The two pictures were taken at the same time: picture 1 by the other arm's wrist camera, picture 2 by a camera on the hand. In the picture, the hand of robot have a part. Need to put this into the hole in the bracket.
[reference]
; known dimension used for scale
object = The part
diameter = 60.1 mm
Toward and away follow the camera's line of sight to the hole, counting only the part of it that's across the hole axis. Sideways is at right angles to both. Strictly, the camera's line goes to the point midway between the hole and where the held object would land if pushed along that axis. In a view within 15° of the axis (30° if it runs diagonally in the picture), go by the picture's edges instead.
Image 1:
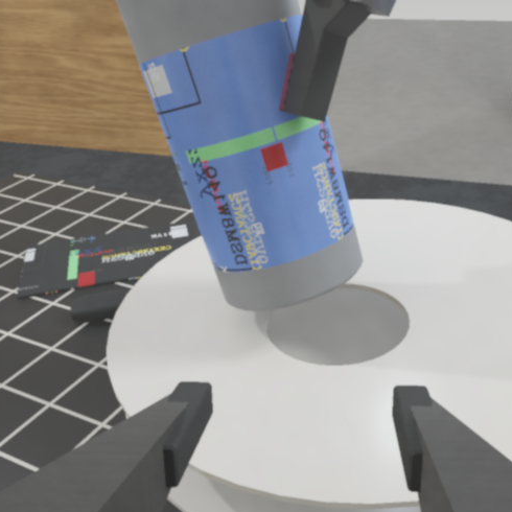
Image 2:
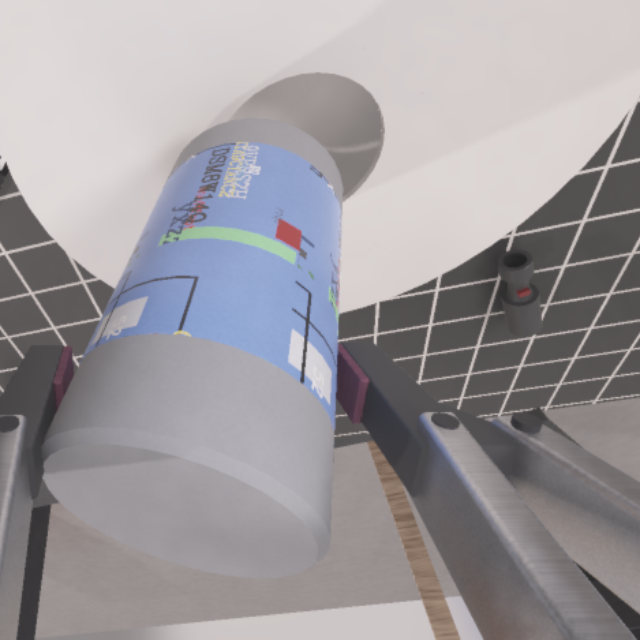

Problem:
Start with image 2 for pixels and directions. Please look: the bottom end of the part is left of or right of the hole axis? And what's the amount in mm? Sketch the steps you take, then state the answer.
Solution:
Leading end at [252, 196], hole at [296, 157]
Gap along the axis ≈ 15.6 mm
Pushed straight in, it lands at [245, 172]
Its miss has a component of 53.2 px left
Scale that way ≈ 2.82 px/mm
Offset = 53.2 / 2.82 = 18.9 mm
=> left, 18.9 mm
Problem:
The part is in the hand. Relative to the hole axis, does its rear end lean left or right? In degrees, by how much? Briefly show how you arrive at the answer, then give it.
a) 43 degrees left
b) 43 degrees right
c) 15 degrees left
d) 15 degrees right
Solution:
Leading end at [252, 196]
50 mm back along its center line: [228, 292]
If it were straight, that would be at [280, 296]
The difference has a component of 47.0 px left
At about 3.53 px/mm, that's 47.0 / 3.53 = 13.3 mm
Its rear end leans asin(13.3 / 50) = 15° that way, so its leading end points right
=> c
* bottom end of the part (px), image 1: [294, 281]
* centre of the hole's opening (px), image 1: [337, 321]
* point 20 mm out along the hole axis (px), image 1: [335, 280]
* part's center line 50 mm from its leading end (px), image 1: [258, 162]
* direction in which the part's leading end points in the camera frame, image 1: [0.26, 0.85, 0.45]
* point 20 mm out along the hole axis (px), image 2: [309, 187]
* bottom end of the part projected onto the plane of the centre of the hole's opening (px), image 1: [297, 312]
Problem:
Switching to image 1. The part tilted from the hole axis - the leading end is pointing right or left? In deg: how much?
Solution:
right, 12 degrees
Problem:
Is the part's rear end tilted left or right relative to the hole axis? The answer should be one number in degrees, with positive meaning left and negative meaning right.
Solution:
12
